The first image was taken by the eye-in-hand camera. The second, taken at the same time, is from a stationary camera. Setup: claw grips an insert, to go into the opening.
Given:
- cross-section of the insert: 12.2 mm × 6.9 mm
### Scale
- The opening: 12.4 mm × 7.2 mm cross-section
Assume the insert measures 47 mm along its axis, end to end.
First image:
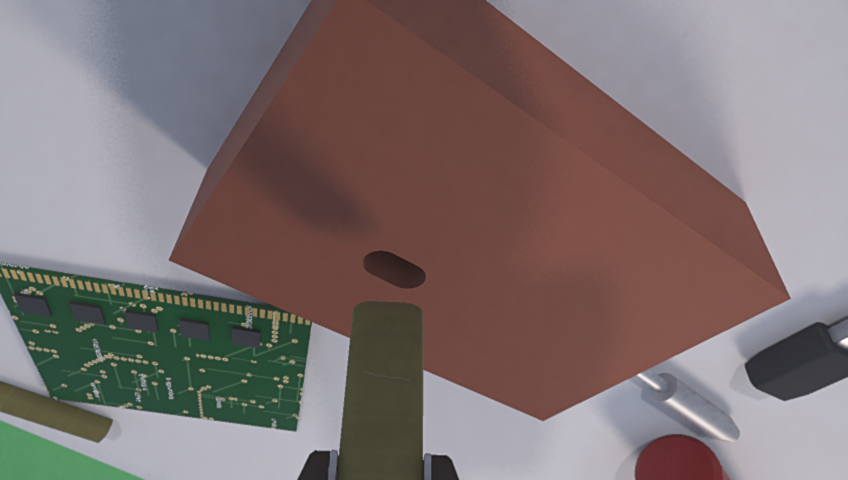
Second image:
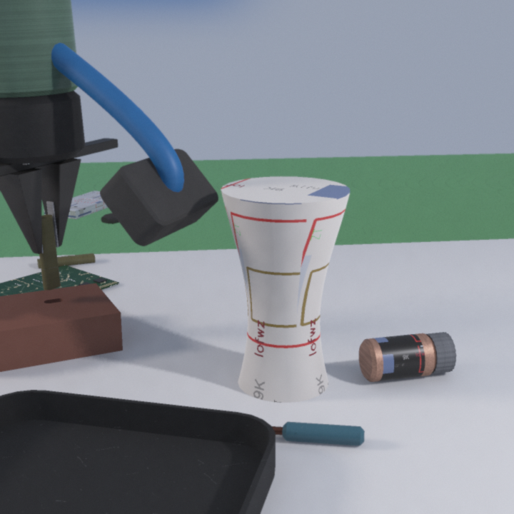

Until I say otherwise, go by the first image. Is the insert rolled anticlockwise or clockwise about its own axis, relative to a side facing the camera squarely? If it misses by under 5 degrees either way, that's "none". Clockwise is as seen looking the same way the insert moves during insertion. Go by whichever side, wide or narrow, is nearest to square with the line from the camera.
none

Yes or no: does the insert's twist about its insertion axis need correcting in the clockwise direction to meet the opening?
Yes

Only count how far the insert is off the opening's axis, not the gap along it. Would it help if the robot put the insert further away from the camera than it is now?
No

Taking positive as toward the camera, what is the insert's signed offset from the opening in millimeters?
-0.8 mm

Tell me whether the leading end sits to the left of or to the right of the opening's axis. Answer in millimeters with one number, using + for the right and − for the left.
-0.4

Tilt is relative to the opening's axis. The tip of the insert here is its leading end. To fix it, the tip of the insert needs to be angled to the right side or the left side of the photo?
It needs to be angled to the right side.

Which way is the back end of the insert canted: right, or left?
It's canted right.
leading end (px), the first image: [388, 313]
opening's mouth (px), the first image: [394, 270]
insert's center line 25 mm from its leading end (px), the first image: [381, 456]
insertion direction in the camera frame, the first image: [0.05, -0.74, 0.67]
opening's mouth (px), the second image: [53, 300]
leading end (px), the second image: [52, 287]
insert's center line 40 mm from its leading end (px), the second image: [44, 227]
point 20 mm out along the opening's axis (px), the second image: [51, 271]
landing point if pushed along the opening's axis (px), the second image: [53, 300]
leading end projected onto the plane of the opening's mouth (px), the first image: [391, 273]

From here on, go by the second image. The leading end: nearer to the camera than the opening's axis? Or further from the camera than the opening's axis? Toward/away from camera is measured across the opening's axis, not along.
further

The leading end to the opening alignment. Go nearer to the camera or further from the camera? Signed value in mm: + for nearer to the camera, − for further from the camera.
0.9
